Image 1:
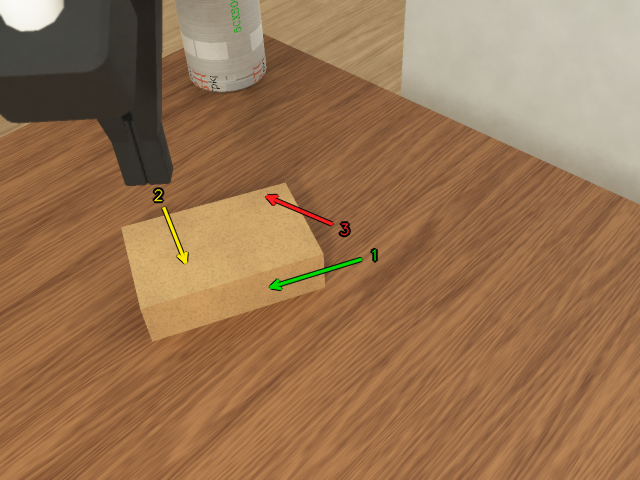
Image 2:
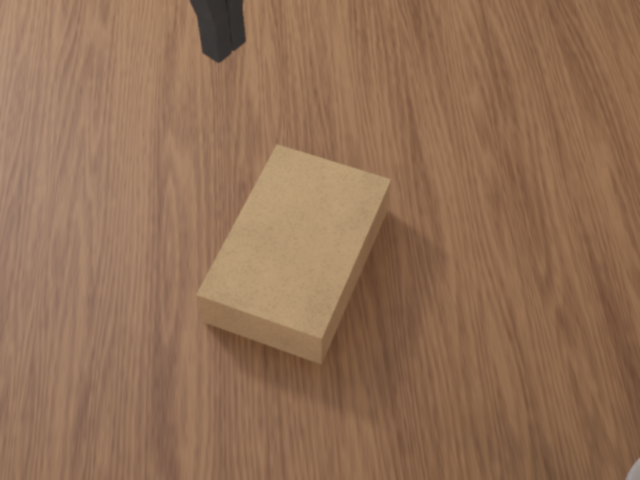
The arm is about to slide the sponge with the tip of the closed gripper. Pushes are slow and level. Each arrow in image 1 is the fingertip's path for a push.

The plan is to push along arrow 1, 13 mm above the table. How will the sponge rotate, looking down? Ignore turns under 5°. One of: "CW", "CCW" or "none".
CW

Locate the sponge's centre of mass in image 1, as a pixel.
[222, 257]
